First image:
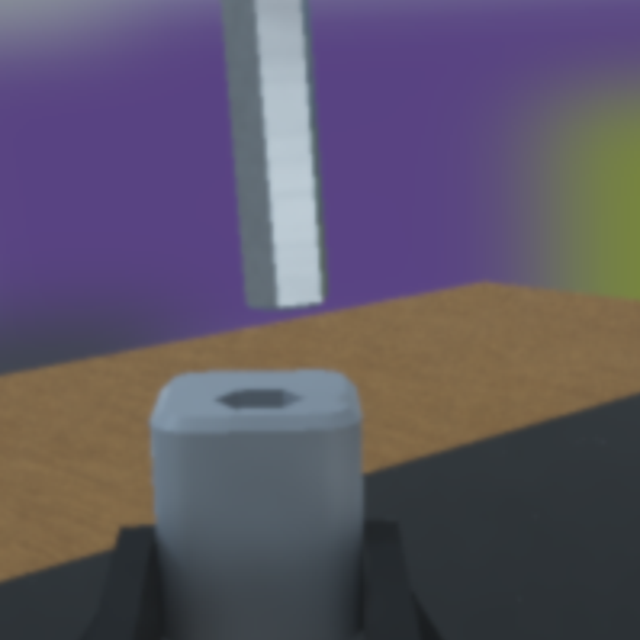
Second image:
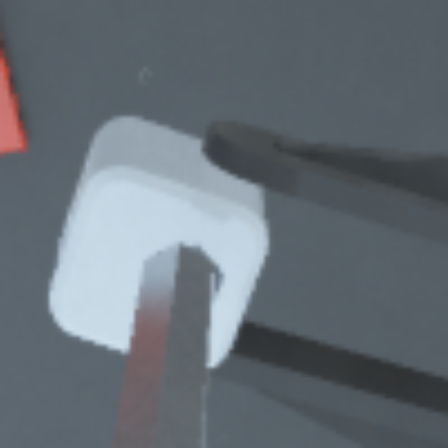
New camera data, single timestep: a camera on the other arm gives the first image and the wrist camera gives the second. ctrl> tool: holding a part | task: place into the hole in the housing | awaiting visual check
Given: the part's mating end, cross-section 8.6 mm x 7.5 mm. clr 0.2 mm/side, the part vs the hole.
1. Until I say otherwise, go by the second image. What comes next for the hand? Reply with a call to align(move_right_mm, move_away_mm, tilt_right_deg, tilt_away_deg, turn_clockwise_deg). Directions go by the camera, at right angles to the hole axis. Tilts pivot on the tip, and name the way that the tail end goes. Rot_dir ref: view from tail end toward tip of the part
align(0.5, 3.5, 2, -2, 19)
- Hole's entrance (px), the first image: (259, 398)
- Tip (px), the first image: (288, 304)
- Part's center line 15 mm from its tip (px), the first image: (276, 149)
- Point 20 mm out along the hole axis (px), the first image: (252, 195)
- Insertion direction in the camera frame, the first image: [0.00, 0.96, 0.30]
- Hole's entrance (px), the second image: (184, 281)
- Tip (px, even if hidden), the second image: (179, 278)
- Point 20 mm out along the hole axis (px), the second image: (183, 344)
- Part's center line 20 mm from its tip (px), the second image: (170, 351)
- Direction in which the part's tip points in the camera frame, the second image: [-0.02, -0.45, 0.89]
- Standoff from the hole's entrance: 9.2 mm
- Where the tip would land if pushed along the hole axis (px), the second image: (180, 251)
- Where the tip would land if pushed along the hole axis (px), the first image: (290, 394)

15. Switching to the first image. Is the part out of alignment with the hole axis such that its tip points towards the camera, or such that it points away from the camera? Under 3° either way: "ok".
ok
